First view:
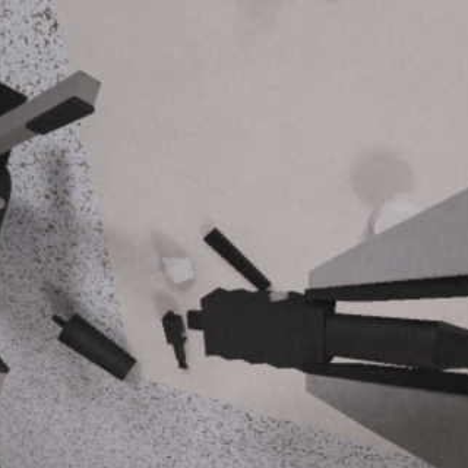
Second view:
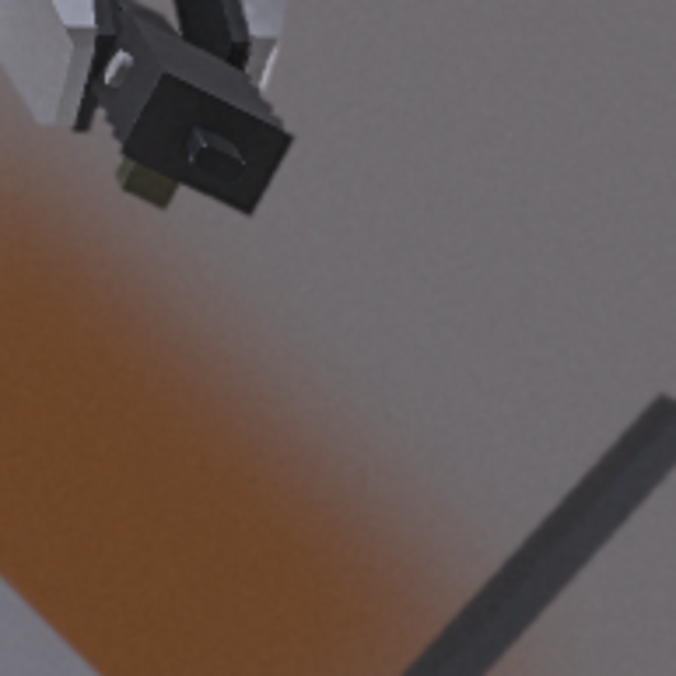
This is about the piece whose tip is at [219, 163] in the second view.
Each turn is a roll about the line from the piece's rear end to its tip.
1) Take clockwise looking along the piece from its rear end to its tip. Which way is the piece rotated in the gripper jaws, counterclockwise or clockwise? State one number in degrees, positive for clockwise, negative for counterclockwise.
-22.3
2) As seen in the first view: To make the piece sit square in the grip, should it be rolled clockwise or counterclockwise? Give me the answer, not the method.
Clockwise
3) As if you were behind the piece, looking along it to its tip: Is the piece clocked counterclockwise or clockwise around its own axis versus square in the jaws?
Counterclockwise
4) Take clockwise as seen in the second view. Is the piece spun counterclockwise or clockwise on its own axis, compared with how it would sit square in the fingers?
Clockwise
